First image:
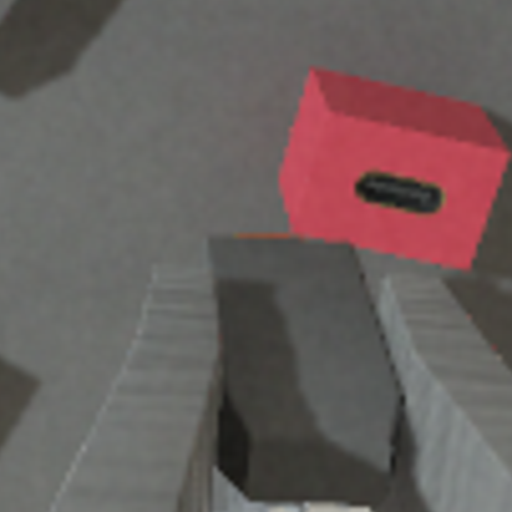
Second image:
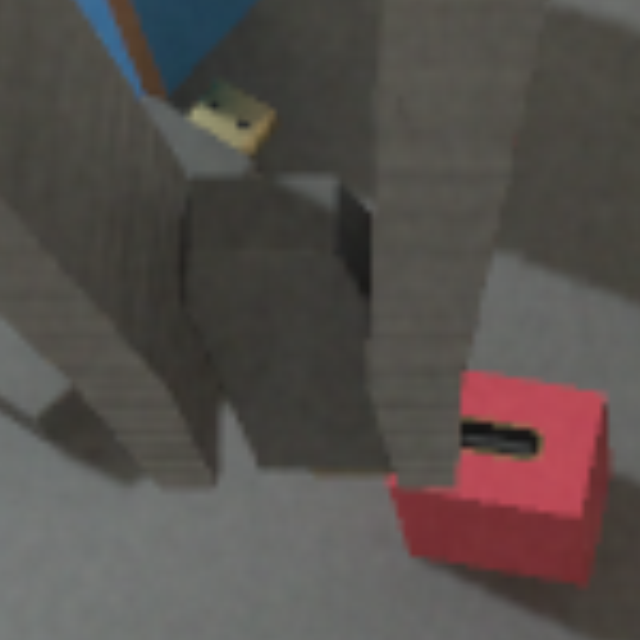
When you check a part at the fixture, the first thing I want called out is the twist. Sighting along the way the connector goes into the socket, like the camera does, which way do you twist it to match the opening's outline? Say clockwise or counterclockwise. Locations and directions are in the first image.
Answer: clockwise
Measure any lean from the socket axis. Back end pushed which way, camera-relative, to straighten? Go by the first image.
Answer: Toward the camera.
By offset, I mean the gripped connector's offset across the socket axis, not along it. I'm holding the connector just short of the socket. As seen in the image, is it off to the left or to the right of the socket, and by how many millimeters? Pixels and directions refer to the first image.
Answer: To the left, 14 mm
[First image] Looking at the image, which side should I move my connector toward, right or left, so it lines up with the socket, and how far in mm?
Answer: Right, 14 mm
